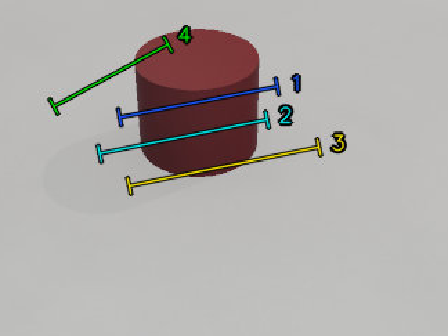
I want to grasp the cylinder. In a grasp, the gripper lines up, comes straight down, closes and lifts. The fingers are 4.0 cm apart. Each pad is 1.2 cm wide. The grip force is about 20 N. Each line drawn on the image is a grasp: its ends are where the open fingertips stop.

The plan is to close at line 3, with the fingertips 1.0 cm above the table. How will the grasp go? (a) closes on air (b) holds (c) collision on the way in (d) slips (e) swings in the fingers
a
